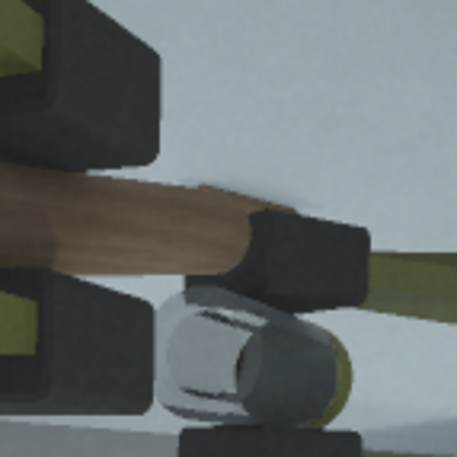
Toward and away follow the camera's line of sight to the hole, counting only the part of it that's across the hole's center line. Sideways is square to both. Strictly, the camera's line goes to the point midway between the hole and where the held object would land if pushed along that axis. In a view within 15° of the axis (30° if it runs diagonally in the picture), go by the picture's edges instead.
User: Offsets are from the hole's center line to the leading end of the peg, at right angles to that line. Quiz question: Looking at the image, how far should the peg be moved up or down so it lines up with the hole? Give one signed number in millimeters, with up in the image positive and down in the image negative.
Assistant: -11.8 mm

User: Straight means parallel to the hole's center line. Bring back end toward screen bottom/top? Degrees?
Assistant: Toward screen top, 10°
